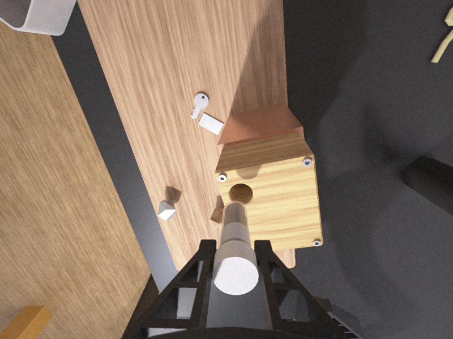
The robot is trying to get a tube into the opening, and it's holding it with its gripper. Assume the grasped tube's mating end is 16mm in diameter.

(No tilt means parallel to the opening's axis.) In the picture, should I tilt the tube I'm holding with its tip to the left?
No

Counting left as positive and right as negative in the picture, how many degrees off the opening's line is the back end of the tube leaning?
-3°

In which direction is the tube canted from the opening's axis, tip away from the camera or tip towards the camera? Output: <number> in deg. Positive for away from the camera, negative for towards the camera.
10

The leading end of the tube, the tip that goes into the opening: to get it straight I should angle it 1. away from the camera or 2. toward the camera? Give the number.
2

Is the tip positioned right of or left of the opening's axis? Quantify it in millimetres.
3.2 mm left

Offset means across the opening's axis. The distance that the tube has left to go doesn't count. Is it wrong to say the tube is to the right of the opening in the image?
Yes
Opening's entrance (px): (241,194)
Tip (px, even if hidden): (235,210)
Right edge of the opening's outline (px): (253,195)
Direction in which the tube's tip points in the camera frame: [0.04, -0.28, 0.96]
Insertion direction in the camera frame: [0.10, -0.44, 0.89]
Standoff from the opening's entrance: 20.1 mm
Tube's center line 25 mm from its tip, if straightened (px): (232,236)
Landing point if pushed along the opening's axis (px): (236,194)
